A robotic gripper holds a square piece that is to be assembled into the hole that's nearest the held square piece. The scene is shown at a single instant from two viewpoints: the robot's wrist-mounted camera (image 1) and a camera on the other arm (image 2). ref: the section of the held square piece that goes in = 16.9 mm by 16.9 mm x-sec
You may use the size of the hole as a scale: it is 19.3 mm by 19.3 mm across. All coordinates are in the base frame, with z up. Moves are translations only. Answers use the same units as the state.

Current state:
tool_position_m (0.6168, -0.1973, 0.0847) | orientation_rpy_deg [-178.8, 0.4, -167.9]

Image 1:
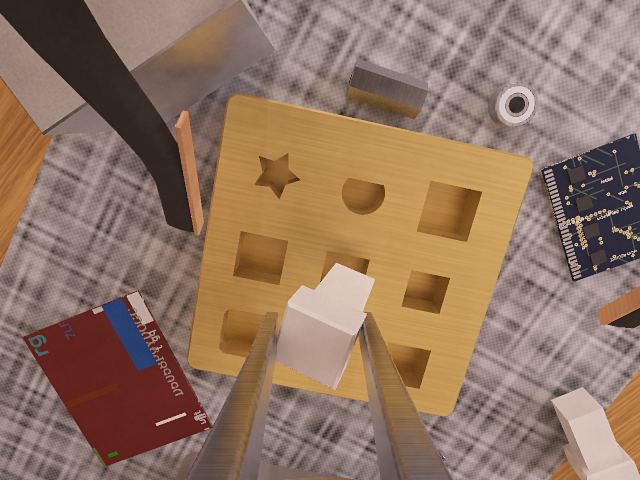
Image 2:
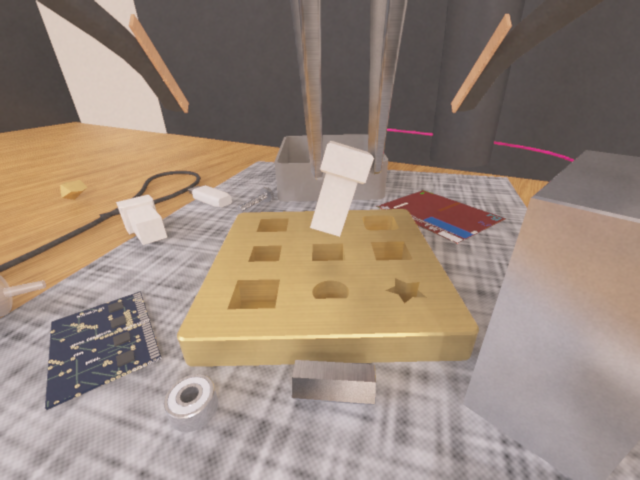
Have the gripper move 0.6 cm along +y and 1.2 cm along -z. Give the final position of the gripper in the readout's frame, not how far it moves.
(0.6168, -0.1913, 0.0727)
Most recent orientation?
[-178.8, 0.4, -167.9]
